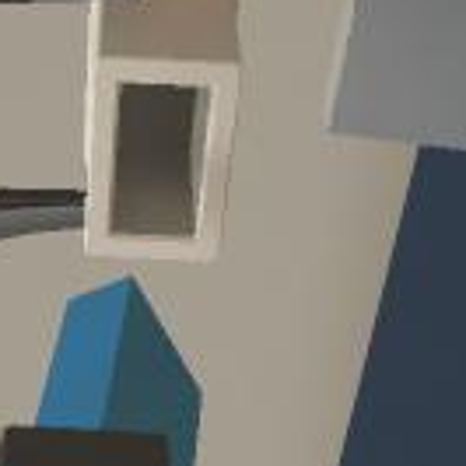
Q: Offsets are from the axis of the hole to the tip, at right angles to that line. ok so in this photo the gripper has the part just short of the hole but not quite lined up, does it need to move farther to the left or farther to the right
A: farther to the right
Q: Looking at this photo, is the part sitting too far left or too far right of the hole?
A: It's sitting too far left.
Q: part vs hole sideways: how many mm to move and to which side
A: 4.0 mm, right
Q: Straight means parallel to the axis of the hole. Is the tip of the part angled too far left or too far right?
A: Too far right
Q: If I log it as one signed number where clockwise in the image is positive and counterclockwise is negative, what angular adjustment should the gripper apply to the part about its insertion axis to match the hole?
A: 31°
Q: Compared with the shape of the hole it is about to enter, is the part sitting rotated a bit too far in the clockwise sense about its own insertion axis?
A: No
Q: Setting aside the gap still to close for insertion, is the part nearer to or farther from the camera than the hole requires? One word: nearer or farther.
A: farther
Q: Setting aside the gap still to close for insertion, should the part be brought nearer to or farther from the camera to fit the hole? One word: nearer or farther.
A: nearer
